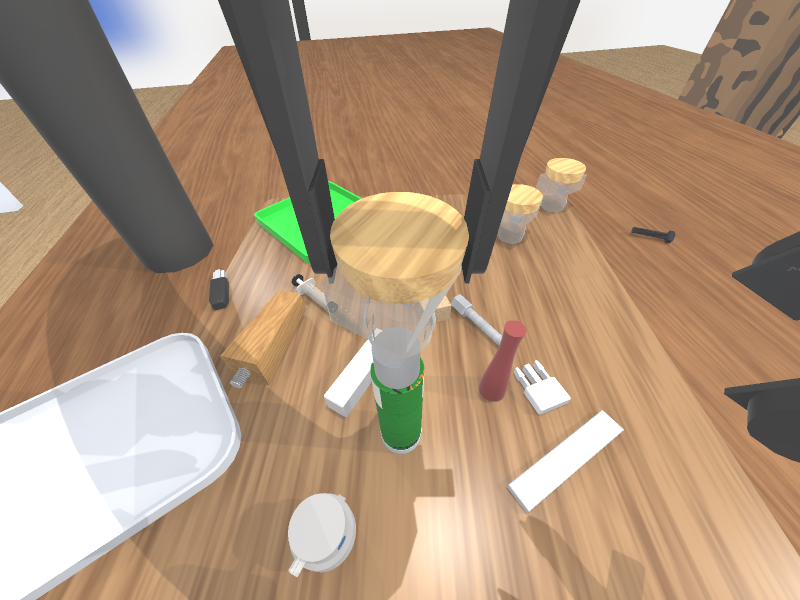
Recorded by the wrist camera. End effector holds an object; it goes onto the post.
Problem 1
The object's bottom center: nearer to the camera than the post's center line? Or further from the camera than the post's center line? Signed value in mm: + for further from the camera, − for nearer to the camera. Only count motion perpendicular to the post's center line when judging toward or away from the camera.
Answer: -0.2
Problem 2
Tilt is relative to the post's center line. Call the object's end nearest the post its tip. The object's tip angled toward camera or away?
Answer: away
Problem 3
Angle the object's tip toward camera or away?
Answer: toward
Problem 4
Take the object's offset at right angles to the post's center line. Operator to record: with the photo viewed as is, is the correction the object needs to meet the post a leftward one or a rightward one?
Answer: Leftward
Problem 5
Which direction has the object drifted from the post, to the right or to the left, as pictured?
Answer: It has drifted to the right.
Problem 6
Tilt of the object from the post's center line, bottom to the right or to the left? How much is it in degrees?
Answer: 1° left
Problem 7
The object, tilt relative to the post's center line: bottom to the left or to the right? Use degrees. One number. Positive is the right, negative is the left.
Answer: -1
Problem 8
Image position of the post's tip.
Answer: [396, 346]
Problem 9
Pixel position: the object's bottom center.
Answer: [399, 330]
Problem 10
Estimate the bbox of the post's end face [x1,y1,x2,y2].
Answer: [371, 327, 420, 367]
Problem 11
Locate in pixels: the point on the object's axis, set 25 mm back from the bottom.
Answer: [399, 294]
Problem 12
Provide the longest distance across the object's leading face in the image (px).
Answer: 64
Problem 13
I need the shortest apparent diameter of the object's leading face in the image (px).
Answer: 53
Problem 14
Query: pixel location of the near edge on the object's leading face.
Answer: [401, 358]
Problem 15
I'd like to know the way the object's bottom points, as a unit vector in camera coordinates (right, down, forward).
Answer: [0.00, 0.65, 0.76]
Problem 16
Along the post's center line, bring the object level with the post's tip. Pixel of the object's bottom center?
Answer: [400, 346]
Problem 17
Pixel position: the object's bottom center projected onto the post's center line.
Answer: [395, 330]
